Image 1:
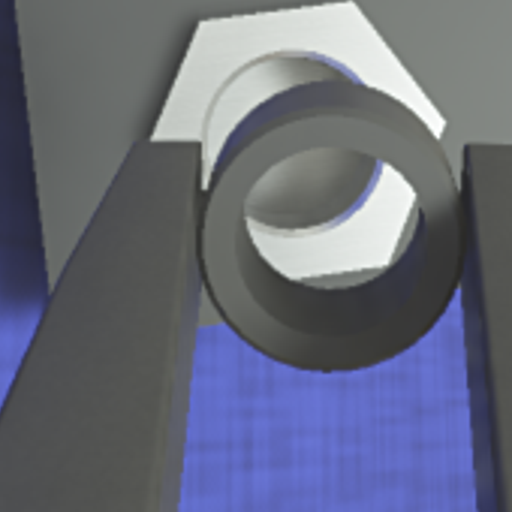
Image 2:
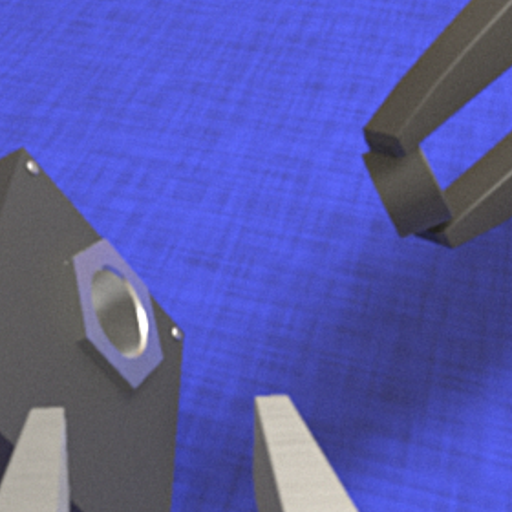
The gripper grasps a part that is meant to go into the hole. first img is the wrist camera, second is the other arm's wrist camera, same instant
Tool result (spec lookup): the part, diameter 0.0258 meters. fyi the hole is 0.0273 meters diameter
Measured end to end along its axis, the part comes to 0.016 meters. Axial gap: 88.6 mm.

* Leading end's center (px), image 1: [331, 202]
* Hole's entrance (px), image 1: [294, 143]
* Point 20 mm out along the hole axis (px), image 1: [301, 150]
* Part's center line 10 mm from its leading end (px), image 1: [331, 227]
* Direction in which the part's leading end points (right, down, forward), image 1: [-0.02, -0.08, 1.00]
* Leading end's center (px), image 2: [381, 196]
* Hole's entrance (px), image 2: [119, 310]
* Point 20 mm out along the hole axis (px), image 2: [174, 286]
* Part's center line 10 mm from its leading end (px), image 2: [414, 181]
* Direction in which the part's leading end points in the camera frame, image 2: [-0.88, 0.43, 0.18]
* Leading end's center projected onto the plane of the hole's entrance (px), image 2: [121, 309]
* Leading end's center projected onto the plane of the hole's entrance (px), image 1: [290, 150]
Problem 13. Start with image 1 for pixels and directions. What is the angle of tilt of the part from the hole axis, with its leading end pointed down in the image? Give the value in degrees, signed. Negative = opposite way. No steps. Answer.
-8
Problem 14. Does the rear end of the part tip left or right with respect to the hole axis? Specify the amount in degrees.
4° left
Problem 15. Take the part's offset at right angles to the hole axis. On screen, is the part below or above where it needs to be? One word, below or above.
below
